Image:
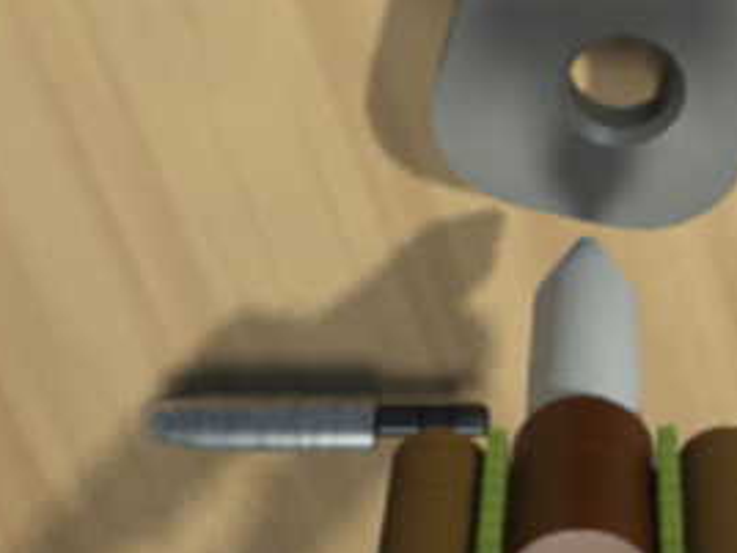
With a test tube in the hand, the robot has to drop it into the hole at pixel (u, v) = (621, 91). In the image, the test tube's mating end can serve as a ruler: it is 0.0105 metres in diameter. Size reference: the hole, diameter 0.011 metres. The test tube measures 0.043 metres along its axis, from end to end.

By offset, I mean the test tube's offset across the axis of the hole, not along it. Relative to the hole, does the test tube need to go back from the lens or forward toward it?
Forward toward the lens, 17 mm.
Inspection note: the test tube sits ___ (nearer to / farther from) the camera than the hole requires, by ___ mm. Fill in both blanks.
Farther from, 17 mm
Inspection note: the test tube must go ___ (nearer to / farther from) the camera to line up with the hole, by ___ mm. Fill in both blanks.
Nearer to, 17 mm
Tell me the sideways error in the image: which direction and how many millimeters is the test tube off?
Left, 3 mm
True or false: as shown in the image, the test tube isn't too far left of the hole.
False
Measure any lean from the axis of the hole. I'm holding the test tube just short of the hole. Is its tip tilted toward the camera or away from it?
Away from the camera.
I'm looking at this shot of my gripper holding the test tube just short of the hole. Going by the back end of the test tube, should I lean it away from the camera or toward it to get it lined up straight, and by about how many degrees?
Away from the camera, 5°
